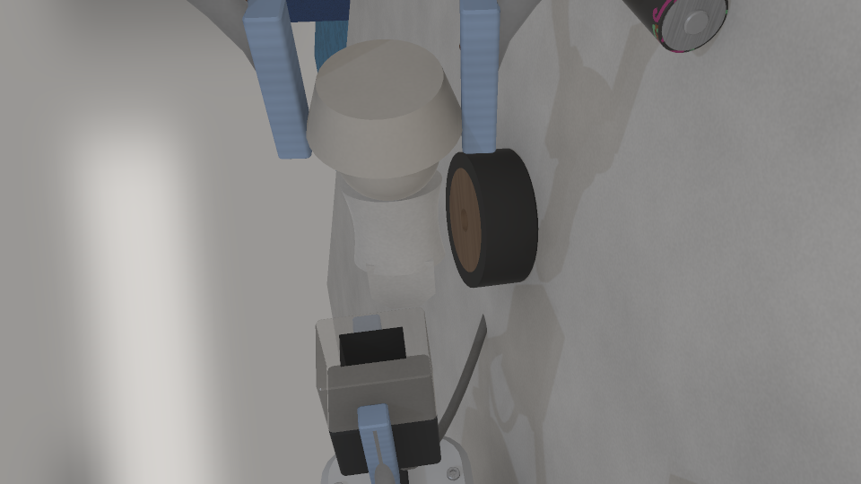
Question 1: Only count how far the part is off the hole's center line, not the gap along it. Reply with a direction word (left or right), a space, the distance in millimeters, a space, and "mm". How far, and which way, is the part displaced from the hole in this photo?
right 10.2 mm

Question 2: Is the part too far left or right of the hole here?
right

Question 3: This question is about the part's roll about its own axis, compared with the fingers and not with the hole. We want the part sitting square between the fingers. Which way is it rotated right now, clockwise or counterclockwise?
Right now it's rotated counterclockwise, by 4°.

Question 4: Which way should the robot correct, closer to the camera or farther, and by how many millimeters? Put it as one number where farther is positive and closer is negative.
-9.0 mm

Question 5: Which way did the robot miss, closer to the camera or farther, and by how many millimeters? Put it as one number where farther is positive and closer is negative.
+9.0 mm

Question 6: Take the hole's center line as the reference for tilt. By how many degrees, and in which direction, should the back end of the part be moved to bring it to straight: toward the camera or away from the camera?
5°, away from the camera

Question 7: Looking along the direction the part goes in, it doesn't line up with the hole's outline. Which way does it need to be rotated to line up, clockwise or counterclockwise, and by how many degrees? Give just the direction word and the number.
counterclockwise 3
